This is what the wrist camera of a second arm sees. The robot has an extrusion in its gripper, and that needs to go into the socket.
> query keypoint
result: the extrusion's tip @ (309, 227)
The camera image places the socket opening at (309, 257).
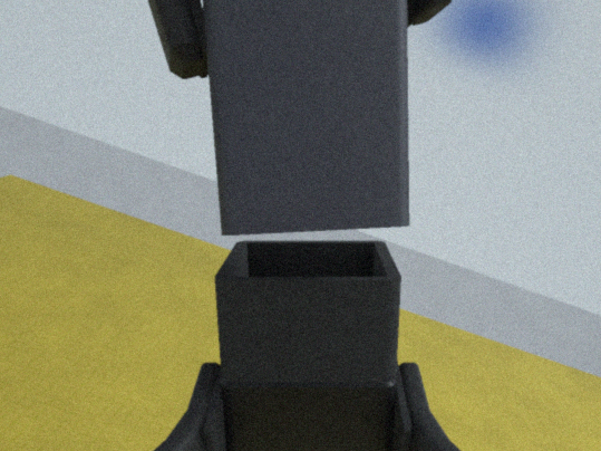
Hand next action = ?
Tilt the extrusion's rear end 2.4° right and 8.0° to the near side, pivoting on its tip. Roll it 6.9° clockwise, as seen from its rear end. Move the extrusion 18.6 mm to the far side. Then push it straight in.

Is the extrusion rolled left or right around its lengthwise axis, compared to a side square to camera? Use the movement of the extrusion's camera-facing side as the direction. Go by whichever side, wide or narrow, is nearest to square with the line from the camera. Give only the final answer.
right

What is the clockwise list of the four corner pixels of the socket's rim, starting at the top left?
(246, 242), (374, 242), (387, 276), (228, 276)

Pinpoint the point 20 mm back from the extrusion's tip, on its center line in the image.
(303, 109)

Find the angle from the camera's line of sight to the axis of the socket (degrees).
76.5

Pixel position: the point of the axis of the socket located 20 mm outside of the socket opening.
(308, 161)

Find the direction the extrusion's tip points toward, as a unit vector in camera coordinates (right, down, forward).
[0.04, 0.97, 0.22]

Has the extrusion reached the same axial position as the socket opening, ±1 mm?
no

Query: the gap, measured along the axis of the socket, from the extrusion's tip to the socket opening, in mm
10.1

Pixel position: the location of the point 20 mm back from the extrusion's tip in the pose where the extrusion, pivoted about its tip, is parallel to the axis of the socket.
(308, 107)

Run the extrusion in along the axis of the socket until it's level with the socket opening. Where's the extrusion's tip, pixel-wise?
(309, 281)

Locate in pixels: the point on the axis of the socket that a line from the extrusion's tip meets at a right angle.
(309, 210)

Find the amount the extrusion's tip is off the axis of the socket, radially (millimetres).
18.6
